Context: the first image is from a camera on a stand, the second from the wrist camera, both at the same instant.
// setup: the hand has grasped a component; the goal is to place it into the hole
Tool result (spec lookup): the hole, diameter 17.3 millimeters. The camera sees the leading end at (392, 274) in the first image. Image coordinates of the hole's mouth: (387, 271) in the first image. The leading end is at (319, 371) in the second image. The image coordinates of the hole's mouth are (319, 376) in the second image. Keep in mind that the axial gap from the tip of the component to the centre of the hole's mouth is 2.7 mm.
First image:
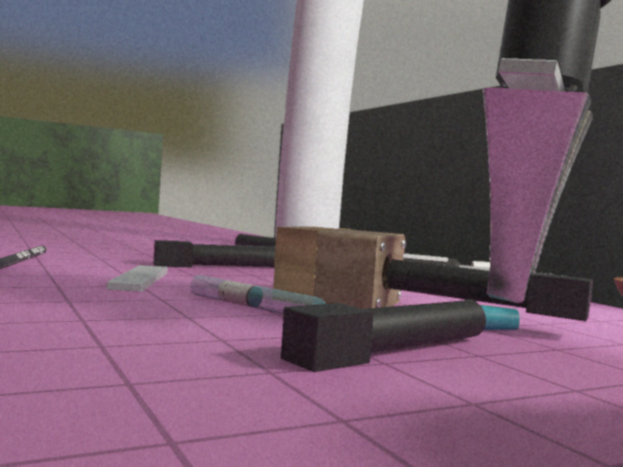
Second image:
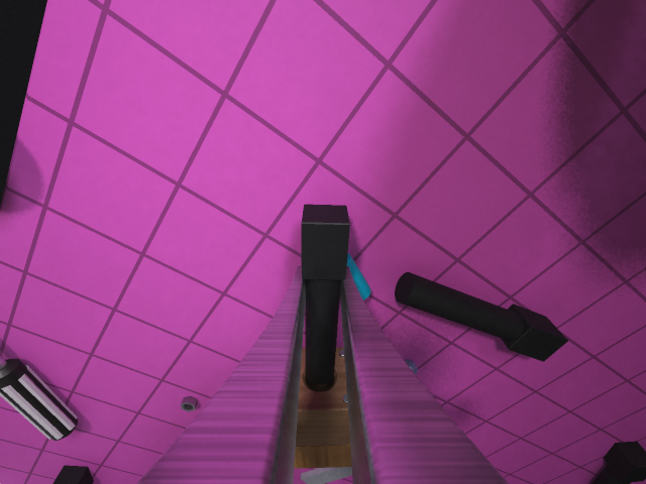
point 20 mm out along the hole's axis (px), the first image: (423, 275)
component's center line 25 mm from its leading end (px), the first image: (436, 279)
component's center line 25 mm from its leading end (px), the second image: (320, 340)
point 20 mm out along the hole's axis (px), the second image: (319, 352)
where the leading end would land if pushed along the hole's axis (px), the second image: (319, 374)
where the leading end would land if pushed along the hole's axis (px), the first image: (387, 273)
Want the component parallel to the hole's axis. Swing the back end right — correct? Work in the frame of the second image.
no
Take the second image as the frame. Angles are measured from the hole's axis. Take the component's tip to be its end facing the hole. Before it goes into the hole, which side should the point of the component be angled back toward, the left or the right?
It should be angled back toward the right.
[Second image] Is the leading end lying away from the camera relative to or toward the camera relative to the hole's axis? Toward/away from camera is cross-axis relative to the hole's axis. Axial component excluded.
away
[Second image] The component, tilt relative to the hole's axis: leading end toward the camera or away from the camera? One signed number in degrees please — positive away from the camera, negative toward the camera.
-1
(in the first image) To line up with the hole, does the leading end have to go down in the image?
no
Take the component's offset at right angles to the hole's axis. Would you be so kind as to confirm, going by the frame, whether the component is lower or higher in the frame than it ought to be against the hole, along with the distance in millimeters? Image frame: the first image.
Lower, 1.0 mm
